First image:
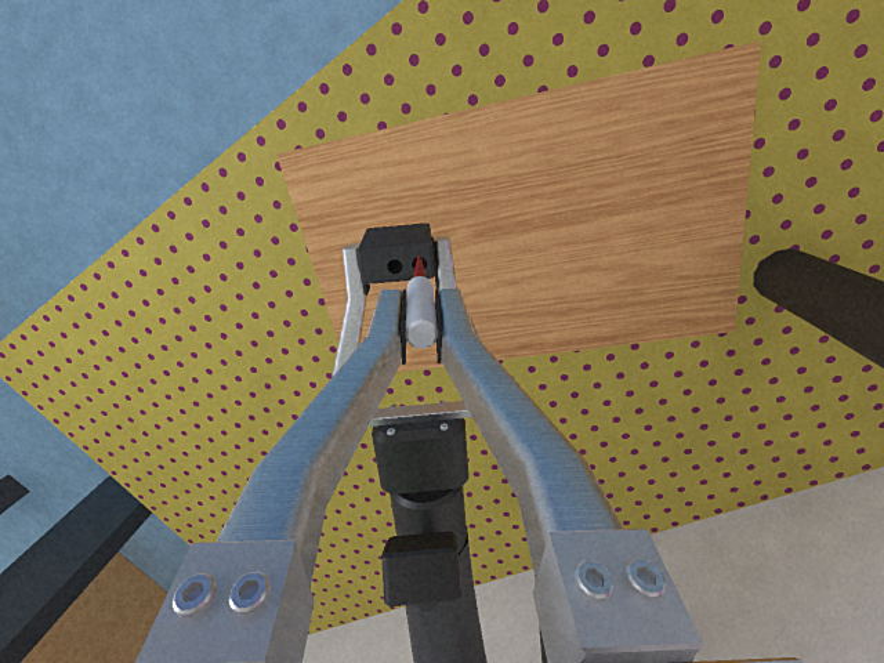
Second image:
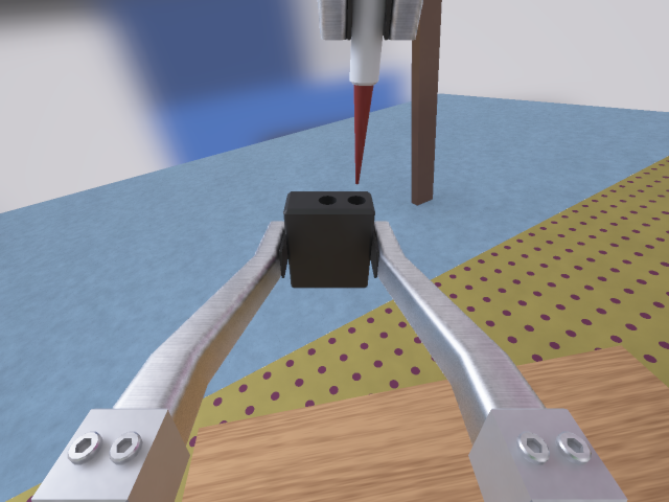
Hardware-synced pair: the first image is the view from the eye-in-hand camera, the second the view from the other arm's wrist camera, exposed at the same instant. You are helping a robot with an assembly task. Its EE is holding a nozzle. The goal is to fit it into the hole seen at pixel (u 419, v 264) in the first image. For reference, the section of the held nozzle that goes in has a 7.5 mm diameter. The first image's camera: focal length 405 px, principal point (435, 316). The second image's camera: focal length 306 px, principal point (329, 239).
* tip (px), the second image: (357, 183)
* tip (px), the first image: (419, 256)
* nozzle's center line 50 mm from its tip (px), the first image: (420, 296)
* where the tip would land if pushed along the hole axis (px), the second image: (356, 193)
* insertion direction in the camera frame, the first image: [-0.04, -0.45, 0.89]
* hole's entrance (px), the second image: (356, 200)
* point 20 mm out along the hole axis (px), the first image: (419, 278)
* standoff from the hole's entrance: 5 mm

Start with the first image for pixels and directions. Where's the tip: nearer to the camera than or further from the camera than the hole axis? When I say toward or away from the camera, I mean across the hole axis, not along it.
nearer

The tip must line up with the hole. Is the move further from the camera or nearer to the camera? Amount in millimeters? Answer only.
further, 6 mm
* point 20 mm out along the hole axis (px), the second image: (359, 156)
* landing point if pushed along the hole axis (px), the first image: (419, 253)
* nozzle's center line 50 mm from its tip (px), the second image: (365, 53)

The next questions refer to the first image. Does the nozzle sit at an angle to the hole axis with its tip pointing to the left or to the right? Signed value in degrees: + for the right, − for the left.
-0.4

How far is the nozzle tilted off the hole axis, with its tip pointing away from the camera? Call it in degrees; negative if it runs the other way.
0.0
